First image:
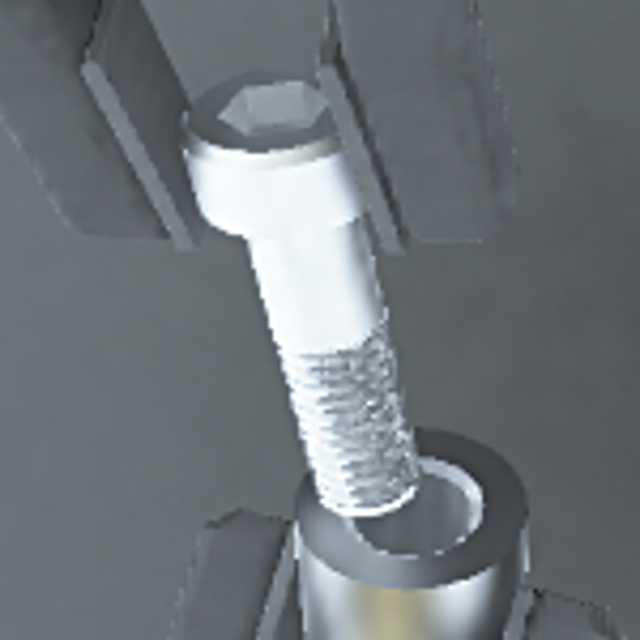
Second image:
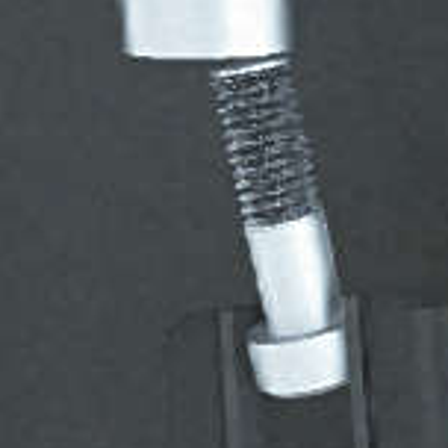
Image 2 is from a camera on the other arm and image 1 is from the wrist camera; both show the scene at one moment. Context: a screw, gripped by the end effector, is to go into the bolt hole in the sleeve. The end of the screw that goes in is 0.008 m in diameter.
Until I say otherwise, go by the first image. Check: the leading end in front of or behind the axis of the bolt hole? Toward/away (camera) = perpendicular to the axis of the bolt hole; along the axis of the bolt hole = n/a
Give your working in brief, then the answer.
The first image: leading end at (370,484), bolt hole at (412,505)
The second image: leading end at (248,62), bolt hole at (216,47)
Let g be the gap along the axis, d the offset away from the first image's camera, and s the offset to the right in the first image
s ≈ -3.1 mm
In the first image it looks 1.7 mm out along the axis: 0.69 g + 0.72 d + 0.01 s = 1.7
In the second image it looks 1.6 mm out along the axis: 0.99 g - 0.08 d - 0.07 s = 1.6
Solving: g = 1.5 mm, d = 1.0 mm
So: Behind

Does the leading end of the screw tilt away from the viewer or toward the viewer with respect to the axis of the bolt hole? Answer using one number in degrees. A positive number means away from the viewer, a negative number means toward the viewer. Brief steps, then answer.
If it were straight, the screw would be seen about 45° from end-on
It's seen about 50° from end-on
Its tail end leans 50 - 45 = 5° away from the viewer, so its leading end points toward the viewer
So: -5

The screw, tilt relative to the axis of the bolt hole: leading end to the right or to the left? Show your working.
Leading end at (370,484)
30 mm back along its center line: (284,145)
If it were straight, that would be at (355,161)
The difference has a component of 71.1 px to the left
At about 16.05 px/mm, that's 71.1 / 16.05 = 4.4 mm
Its tail end leans asin(4.4 / 30) = 8° that way, so its leading end points to the right
So: Right
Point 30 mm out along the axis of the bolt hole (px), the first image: (405,189)
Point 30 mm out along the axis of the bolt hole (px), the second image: (234,339)
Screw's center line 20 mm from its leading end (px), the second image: (293,257)
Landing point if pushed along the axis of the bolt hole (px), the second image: (248,47)
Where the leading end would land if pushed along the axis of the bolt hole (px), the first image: (370,498)
